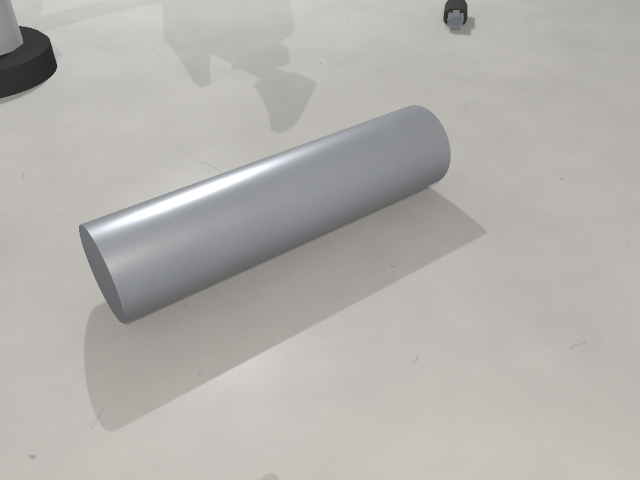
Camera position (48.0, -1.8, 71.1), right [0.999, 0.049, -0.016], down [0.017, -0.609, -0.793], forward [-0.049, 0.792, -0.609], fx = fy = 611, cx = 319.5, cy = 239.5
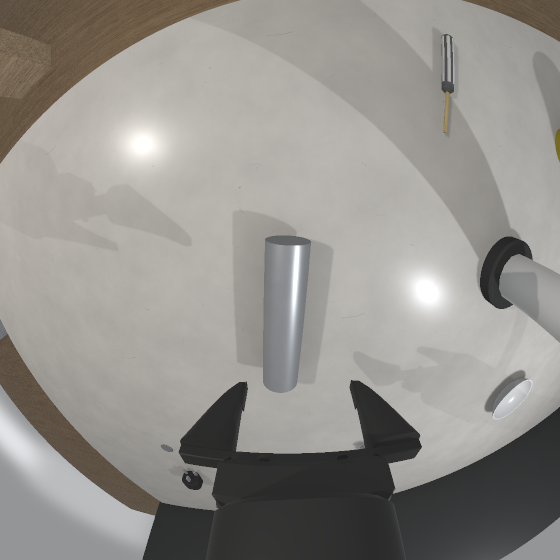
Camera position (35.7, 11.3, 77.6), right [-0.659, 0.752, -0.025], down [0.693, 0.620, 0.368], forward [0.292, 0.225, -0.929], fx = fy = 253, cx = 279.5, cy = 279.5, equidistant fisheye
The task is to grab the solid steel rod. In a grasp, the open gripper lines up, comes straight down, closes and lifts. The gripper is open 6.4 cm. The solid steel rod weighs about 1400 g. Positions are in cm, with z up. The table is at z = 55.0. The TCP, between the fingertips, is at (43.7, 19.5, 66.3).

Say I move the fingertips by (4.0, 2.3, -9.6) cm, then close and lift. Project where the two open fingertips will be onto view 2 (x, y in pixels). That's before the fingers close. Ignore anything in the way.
(253, 349) and (315, 349)

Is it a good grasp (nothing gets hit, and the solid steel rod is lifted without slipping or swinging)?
No
